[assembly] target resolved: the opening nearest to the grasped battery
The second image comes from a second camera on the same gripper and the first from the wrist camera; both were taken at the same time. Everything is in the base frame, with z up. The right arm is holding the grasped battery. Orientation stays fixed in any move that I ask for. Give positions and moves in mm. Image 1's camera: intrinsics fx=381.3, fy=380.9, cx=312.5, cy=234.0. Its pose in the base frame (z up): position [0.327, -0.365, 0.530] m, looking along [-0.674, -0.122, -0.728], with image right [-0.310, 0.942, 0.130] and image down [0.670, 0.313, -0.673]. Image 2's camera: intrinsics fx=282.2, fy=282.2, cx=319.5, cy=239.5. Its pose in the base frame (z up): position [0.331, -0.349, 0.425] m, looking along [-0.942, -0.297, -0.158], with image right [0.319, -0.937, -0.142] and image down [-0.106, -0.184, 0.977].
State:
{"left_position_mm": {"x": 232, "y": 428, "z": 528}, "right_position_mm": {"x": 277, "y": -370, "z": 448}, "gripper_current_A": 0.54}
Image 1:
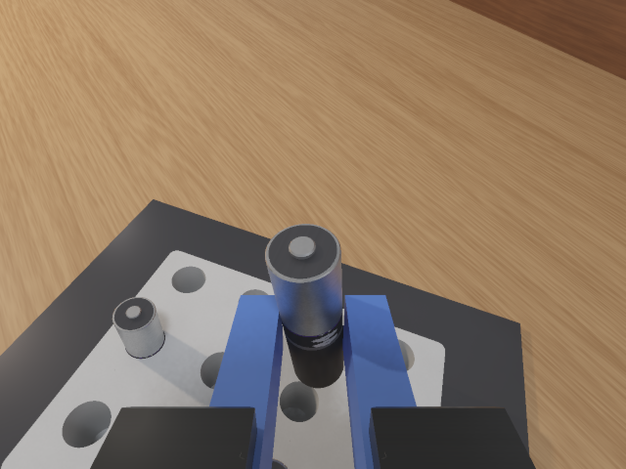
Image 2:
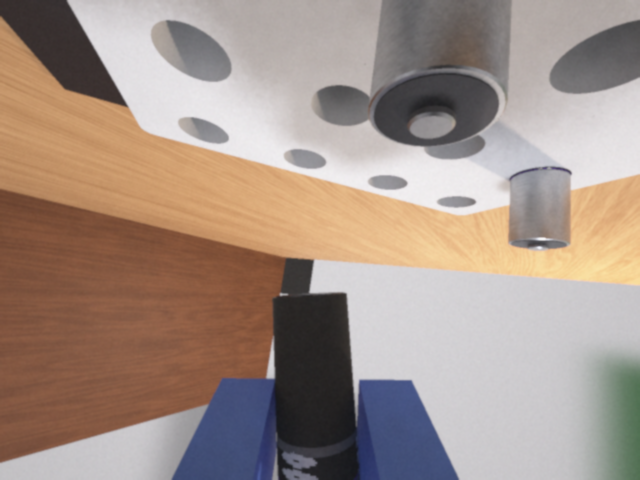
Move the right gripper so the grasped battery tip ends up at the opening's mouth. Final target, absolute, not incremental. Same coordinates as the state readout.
{"x": 273, "y": -372, "z": 405}
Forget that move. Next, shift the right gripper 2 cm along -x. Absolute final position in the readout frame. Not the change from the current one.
{"x": 257, "y": -370, "z": 448}
